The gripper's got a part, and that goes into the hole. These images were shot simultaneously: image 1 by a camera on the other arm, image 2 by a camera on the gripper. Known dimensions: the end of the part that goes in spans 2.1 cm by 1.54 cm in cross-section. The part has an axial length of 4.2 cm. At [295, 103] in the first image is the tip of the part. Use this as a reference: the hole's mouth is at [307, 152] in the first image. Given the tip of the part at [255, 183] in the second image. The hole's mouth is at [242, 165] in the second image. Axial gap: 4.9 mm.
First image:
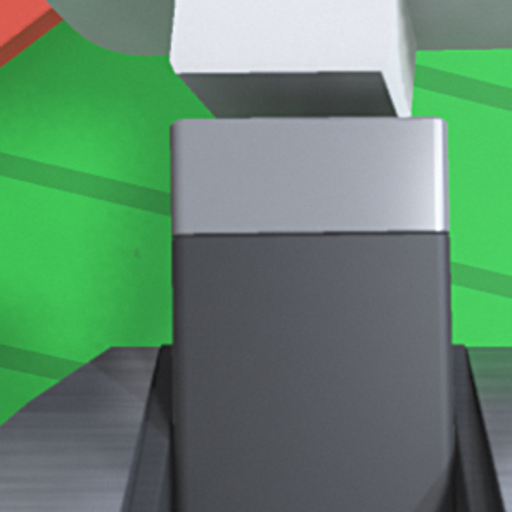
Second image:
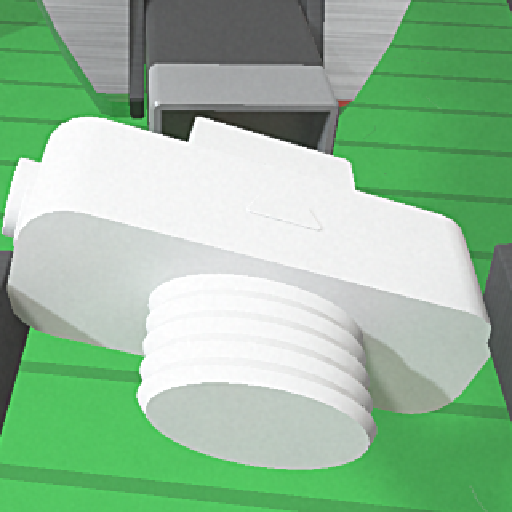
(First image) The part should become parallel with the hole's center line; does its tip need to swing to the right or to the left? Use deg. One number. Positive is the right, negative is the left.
+6

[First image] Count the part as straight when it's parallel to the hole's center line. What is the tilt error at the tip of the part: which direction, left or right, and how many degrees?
Left, 6°

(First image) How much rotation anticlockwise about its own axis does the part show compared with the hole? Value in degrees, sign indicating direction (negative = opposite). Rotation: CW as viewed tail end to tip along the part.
-15

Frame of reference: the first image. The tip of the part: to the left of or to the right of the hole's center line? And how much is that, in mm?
1.2 mm left

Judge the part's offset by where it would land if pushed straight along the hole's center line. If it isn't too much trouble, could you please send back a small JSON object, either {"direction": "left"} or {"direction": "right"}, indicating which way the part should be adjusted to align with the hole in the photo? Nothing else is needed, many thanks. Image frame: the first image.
{"direction": "right"}

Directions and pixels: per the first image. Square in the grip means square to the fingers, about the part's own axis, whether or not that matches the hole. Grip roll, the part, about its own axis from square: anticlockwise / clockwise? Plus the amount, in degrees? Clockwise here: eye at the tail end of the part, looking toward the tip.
20 deg clockwise
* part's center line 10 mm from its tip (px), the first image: [304, 6]
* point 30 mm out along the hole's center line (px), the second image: [272, 312]
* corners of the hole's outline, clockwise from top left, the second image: [160, 110], [330, 111], [315, 214], [161, 216]
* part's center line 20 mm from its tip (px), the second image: [257, 280]
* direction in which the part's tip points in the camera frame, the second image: [0.00, -0.68, 0.73]
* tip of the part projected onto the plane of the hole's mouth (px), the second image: [251, 163]
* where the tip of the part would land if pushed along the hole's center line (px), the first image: [296, 151]
